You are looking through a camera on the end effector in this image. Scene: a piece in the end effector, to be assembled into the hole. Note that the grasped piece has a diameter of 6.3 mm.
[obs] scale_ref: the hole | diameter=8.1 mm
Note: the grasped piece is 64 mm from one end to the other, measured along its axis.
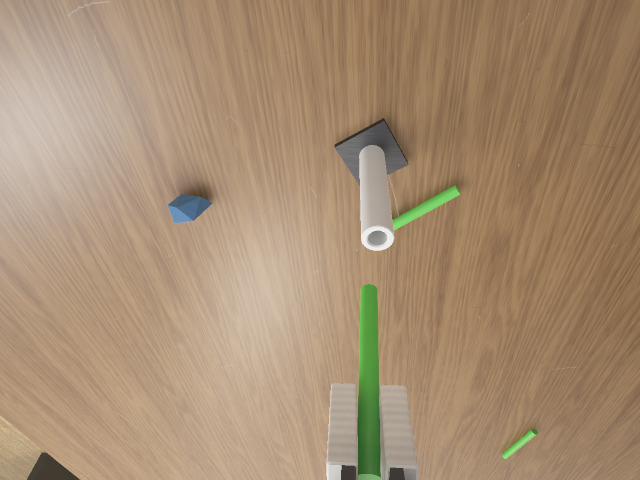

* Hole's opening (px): (377, 239)
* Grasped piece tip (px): (369, 289)
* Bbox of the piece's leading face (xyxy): [360, 284, 377, 295]
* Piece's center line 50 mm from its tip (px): (368, 425)
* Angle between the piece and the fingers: 15.6 degrees
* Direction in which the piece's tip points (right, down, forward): [0.09, -0.67, 0.73]
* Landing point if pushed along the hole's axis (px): (367, 246)
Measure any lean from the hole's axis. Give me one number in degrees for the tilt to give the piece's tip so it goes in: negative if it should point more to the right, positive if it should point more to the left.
+1.9°
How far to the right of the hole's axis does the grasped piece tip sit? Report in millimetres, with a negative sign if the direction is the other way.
-4.5
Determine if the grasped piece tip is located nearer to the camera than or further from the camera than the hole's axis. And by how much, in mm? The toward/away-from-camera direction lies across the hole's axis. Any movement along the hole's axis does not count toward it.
Further, 3.9 mm
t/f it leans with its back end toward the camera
false
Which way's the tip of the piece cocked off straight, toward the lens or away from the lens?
Toward
